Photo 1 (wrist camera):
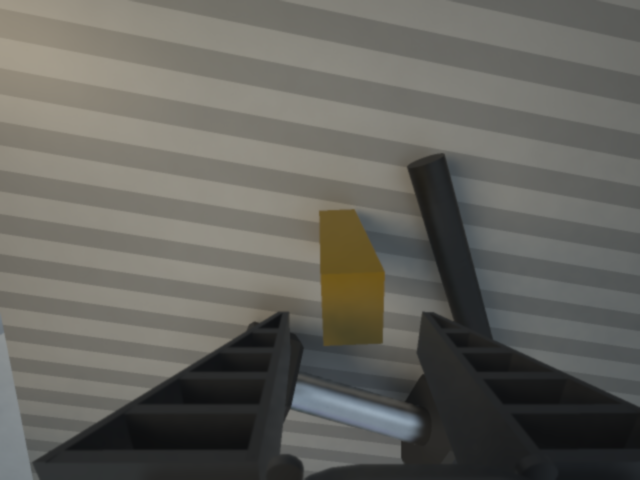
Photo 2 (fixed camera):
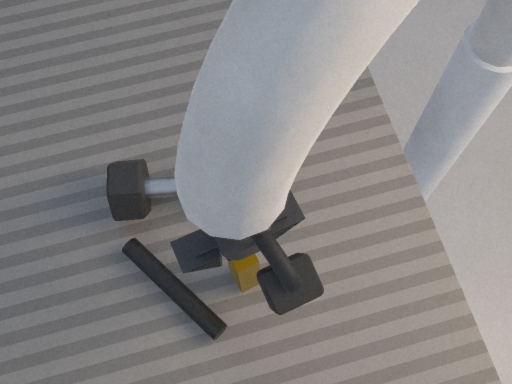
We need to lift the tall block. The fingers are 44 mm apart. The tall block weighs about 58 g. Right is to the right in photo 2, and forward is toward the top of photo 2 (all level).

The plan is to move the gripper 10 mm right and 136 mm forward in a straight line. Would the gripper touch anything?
No.
